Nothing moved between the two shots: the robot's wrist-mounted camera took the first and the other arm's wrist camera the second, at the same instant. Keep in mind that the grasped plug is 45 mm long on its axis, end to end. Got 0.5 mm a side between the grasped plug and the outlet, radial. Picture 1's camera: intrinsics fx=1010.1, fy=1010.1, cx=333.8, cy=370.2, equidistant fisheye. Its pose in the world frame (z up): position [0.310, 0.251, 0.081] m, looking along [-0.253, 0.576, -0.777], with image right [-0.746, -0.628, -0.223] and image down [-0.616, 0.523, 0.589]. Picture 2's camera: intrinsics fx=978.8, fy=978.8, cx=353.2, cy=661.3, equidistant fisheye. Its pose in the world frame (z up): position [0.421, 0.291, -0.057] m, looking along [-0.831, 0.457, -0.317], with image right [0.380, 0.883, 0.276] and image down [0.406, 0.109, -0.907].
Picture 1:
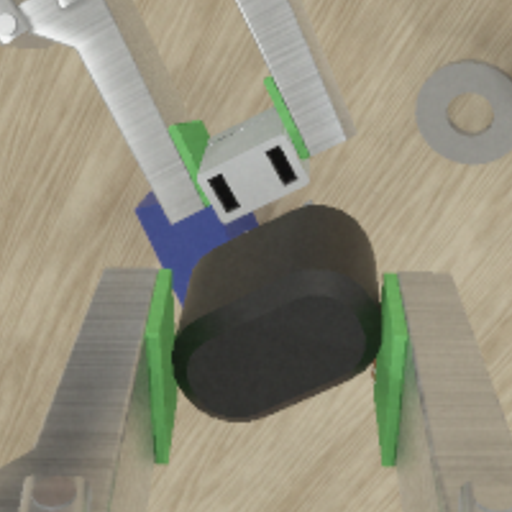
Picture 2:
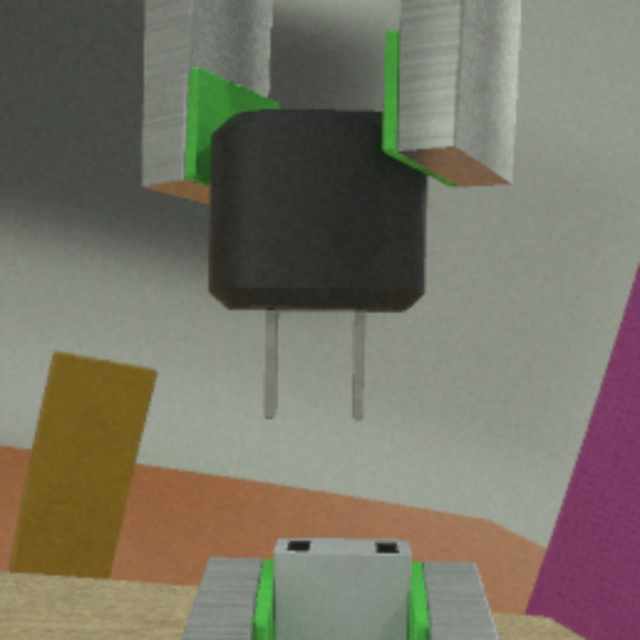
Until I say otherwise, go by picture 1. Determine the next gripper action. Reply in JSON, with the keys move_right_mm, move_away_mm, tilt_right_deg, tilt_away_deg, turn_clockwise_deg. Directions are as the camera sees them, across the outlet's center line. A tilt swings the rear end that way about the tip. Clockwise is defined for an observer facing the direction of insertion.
{"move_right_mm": -6.9, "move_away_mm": -2.0, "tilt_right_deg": 0, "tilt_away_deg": 0, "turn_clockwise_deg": 1}
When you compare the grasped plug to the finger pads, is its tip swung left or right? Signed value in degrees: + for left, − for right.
-1.6
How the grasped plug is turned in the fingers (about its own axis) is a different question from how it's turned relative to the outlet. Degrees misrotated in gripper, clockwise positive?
-29.5°
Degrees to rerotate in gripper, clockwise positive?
+29.5°
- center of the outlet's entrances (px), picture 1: [252, 179]
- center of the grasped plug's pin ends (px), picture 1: [284, 230]
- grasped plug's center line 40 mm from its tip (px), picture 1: [276, 342]
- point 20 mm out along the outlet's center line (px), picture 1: [246, 219]
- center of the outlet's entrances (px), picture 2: [342, 546]
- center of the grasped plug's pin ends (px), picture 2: [314, 418]
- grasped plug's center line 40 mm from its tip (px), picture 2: [319, 150]
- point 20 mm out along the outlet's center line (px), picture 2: [345, 408]
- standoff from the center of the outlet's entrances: 18.0 mm
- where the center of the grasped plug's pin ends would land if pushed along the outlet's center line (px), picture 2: [312, 538]
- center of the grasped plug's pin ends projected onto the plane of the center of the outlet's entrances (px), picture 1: [287, 193]
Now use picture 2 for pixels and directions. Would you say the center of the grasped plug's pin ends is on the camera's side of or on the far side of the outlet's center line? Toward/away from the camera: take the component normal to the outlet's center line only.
far side
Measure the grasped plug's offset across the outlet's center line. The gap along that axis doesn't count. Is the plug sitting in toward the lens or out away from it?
out
